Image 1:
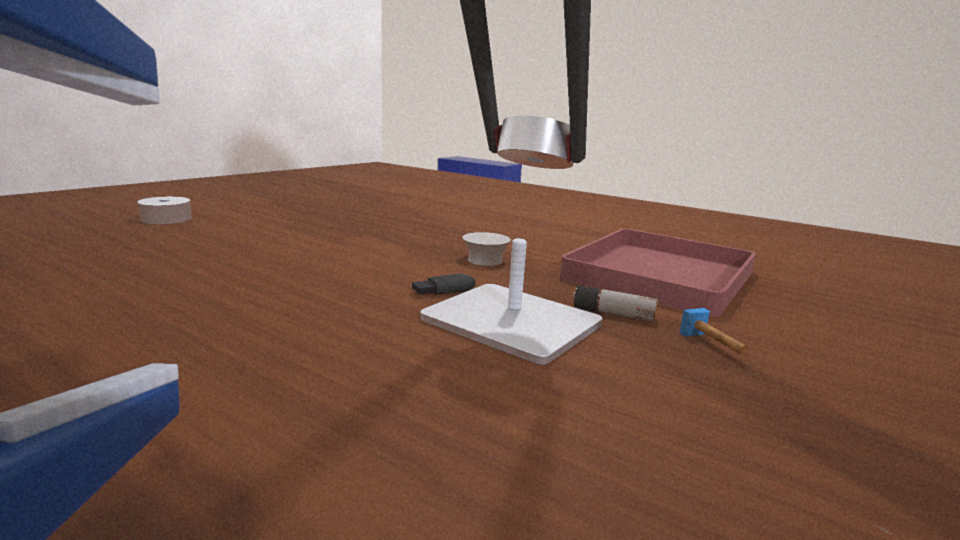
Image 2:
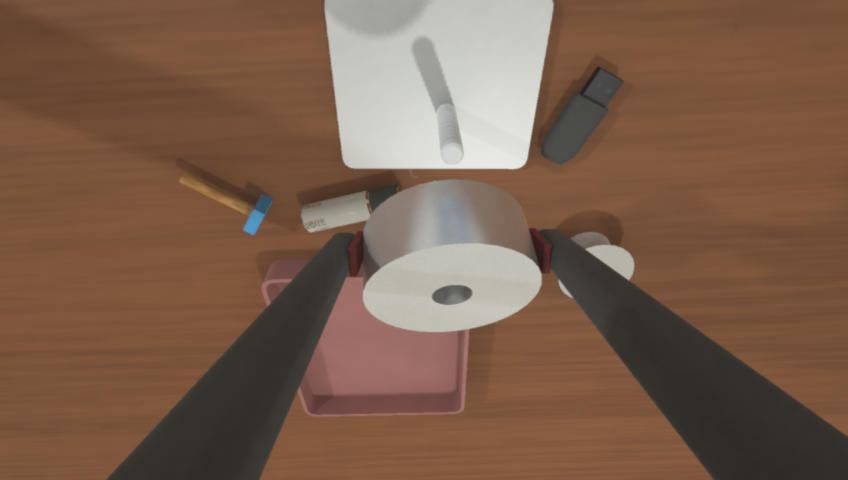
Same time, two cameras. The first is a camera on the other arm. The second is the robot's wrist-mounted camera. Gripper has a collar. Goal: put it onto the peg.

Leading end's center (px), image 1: [535, 159]
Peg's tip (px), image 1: [519, 240]
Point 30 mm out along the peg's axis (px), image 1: [523, 188]
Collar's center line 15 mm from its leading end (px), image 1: [539, 133]
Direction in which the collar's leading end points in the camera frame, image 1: [-0.17, 0.98, 0.02]
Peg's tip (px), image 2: [452, 155]
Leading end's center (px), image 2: [444, 235]
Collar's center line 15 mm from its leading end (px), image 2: [450, 284]
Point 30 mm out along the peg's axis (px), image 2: [459, 198]
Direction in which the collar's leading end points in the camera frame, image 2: [-0.07, -0.81, 0.58]
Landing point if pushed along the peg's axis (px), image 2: [437, 158]
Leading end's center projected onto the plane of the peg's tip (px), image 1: [528, 241]
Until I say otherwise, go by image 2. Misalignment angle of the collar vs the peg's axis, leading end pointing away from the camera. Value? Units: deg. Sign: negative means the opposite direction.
-18
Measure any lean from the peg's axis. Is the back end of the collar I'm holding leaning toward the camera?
No.
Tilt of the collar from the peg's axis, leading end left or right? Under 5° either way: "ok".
ok
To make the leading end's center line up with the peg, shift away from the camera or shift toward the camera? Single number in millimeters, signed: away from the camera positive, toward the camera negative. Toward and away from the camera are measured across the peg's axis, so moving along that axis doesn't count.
-0.5
